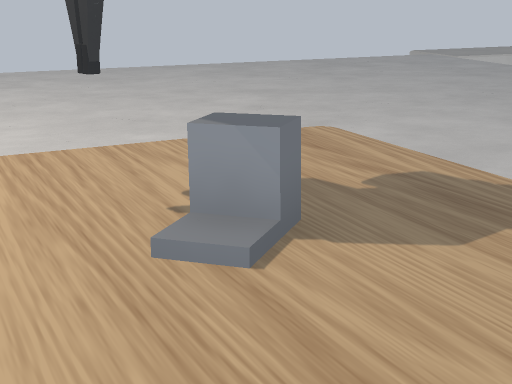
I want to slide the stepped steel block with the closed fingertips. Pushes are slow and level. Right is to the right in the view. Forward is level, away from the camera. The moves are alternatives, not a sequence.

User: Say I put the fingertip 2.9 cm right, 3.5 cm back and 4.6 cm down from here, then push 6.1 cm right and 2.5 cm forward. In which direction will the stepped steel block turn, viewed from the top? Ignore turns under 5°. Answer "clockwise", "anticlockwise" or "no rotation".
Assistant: clockwise

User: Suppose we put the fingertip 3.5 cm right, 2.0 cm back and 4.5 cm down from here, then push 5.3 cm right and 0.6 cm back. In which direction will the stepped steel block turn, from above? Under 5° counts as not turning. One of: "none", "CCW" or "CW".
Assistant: CW

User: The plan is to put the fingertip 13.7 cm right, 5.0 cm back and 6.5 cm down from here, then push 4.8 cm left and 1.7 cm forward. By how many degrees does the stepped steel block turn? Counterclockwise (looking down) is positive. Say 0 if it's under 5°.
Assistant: 27

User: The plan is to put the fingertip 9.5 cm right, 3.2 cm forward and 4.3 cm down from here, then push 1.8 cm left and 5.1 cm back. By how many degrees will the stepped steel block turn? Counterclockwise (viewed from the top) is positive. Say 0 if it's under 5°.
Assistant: 8

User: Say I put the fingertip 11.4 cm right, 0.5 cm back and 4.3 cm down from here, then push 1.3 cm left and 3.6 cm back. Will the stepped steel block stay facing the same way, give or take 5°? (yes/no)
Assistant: no

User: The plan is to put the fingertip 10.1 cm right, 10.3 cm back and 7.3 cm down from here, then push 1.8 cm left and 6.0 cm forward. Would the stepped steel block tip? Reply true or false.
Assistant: false

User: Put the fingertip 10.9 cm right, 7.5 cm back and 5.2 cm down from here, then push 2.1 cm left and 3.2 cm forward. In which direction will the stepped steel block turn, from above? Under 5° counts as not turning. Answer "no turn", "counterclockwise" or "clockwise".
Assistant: counterclockwise

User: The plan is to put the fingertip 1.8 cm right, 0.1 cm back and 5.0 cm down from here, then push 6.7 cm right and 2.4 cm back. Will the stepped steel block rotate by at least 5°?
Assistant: Yes
